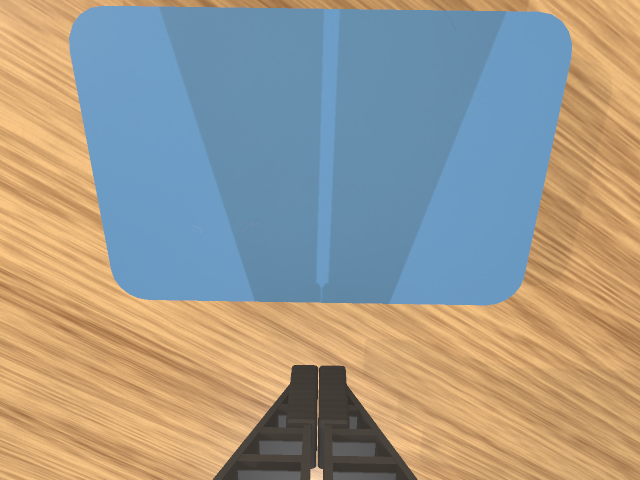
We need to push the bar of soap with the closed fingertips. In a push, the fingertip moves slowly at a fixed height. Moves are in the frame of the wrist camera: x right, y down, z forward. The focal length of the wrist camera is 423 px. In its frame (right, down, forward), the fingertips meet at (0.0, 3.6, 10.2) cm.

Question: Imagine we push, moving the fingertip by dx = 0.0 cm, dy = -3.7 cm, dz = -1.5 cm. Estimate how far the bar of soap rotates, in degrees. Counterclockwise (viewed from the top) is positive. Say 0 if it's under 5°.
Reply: 0

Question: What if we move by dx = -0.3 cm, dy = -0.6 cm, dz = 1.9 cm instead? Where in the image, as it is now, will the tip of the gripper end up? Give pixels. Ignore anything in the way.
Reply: (309, 341)
